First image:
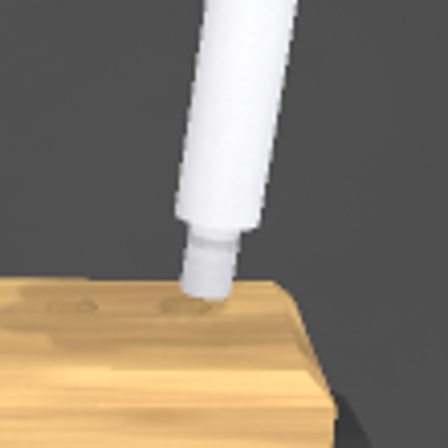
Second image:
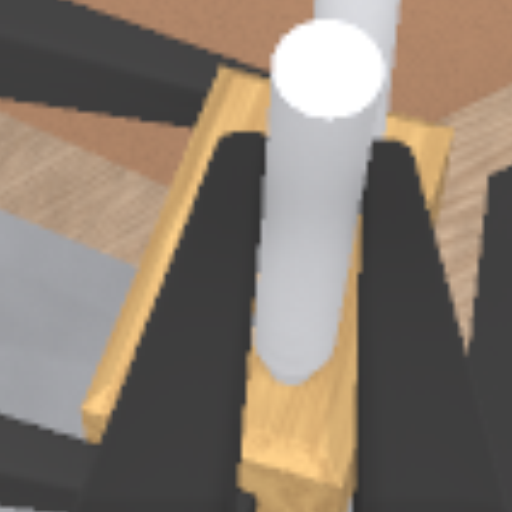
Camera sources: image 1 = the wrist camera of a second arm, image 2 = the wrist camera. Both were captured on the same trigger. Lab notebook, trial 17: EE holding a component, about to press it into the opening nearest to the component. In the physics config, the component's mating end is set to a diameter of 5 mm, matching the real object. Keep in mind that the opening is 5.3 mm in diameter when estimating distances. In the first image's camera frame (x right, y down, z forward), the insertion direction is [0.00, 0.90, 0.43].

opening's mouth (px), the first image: (184, 307)
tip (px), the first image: (205, 291)
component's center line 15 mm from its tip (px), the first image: (228, 143)
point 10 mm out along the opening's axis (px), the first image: (188, 210)
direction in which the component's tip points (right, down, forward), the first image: [-0.11, 0.92, 0.37]
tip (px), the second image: (291, 362)
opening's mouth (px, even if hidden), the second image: (283, 345)
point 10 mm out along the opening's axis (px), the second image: (284, 299)
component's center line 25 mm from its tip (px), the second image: (303, 267)
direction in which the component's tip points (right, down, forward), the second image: [-0.04, 0.45, 0.89]
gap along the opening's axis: 1.1 mm
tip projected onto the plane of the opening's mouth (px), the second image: (291, 367)
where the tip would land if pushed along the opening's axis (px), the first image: (204, 301)

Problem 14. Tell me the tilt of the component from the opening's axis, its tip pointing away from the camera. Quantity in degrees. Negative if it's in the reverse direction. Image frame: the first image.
-4

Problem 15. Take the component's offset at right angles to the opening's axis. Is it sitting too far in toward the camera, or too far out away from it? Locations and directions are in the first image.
Too far out away from it

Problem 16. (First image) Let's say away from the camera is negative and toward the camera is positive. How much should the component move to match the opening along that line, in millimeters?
+1.7 mm

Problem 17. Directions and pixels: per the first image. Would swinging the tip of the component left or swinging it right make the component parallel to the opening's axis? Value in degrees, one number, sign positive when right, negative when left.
+6

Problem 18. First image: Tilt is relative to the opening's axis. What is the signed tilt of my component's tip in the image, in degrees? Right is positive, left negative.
-6°

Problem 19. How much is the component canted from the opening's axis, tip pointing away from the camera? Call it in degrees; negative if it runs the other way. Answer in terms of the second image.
+7

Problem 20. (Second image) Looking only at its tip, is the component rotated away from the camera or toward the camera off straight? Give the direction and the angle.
Away from the camera, 7°
